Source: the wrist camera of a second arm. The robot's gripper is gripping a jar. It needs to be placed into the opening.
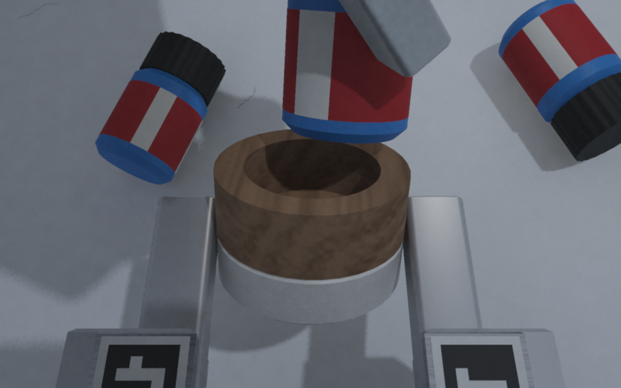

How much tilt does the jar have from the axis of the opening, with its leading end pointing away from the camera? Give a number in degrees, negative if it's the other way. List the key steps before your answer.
Leading end at [343, 132]
10 mm back along its center line: [347, 79]
If it were straight, that would be at [346, 82]
The difference has a component of 3.4 px farther from the camera
At about 1.68 px/mm, that's 3.4 / 1.68 = 2.0 mm
Its tail end leans asin(2.0 / 10) = 12° that way, so its leading end points closer to the camera
=> -12

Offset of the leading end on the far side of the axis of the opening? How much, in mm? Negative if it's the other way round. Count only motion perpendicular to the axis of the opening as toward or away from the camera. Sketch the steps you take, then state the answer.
Leading end at [343, 132], opening at [312, 166]
Gap along the axis ≈ 5.9 mm
Pushed straight in, it lands at [342, 159]
Its miss has a component of 7.6 px farther from the camera
Scale that way ≈ 2.2 px/mm
Offset = 7.6 / 2.2 = 3.5 mm
=> 3.5

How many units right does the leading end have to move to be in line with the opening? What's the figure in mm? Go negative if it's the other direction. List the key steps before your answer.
Leading end at [343, 132], opening at [312, 166]
Gap along the axis ≈ 5.9 mm
Pushed straight in, it lands at [342, 159]
Its miss has a component of 29.3 px right
Scale that way ≈ 5.13 px/mm
Offset = 29.3 / 5.13 = 5.7 mm
=> -5.7

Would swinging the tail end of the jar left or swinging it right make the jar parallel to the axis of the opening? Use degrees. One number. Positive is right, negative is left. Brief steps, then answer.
Leading end at [343, 132]
10 mm back along its center line: [347, 79]
If it were straight, that would be at [346, 82]
The difference has a component of 1.3 px right
At about 5.36 px/mm, that's 1.3 / 5.36 = 0.2 mm
Its tail end leans asin(0.2 / 10) = 1° that way, so its leading end points left
=> -1

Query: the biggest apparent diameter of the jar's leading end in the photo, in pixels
104

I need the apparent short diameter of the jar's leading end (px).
20

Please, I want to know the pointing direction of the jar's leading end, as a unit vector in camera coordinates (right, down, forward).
[-0.06, 0.96, 0.29]

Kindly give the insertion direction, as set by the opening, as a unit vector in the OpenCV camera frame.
[-0.03, 0.88, 0.47]
